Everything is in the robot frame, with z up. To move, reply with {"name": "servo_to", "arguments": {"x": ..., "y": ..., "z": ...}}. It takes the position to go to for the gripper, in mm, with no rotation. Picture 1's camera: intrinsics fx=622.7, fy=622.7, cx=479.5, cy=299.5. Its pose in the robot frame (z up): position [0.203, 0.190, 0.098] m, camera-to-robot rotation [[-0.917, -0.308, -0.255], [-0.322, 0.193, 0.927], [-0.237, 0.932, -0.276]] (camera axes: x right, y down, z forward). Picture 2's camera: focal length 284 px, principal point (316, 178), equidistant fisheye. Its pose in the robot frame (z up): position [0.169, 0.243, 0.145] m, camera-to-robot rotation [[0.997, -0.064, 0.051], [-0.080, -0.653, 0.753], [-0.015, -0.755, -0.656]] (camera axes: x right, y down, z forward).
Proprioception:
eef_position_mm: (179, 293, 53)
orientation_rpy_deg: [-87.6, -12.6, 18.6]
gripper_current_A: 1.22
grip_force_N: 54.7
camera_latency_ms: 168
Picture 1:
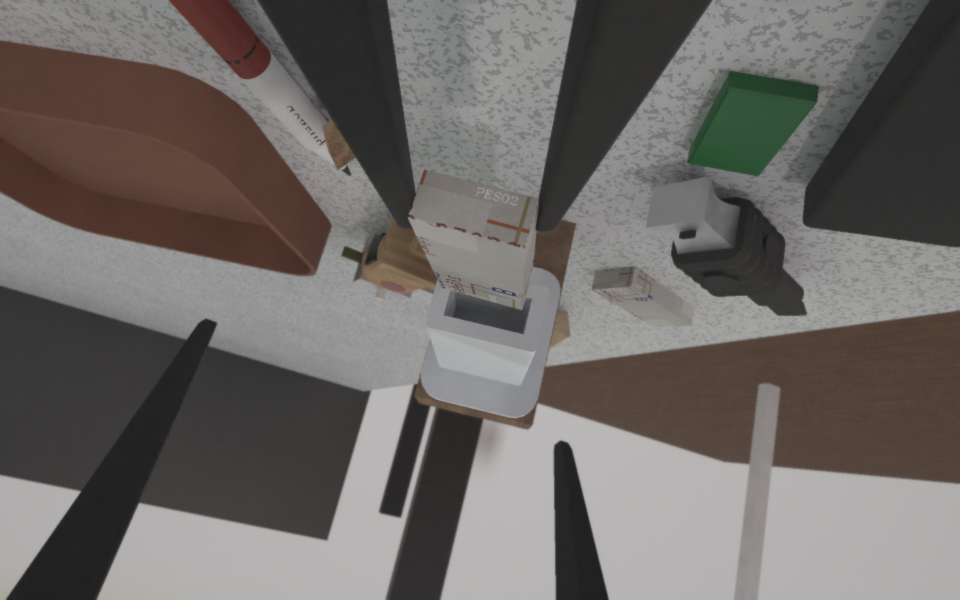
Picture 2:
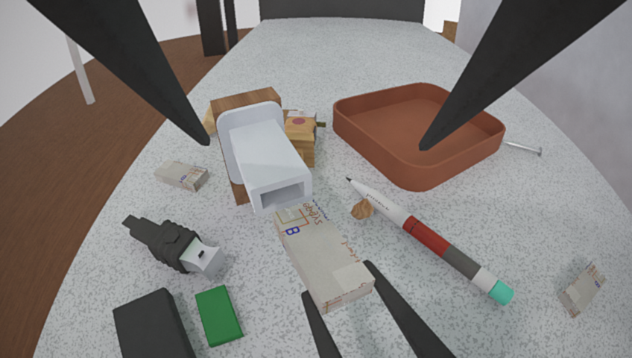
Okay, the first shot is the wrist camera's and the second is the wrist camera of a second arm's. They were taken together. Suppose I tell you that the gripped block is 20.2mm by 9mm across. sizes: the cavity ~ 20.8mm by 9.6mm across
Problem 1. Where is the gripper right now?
(179, 293, 53)
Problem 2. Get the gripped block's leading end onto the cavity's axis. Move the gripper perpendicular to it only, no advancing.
{"name": "servo_to", "arguments": {"x": 178, "y": 293, "z": 57}}
